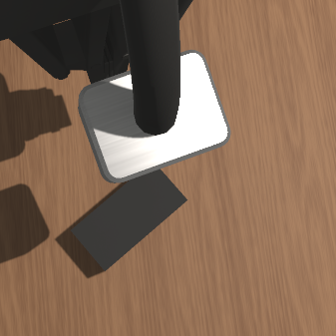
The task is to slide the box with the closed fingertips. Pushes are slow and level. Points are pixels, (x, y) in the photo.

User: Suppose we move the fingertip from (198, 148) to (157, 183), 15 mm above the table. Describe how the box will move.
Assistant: It slides along with almost no turn.
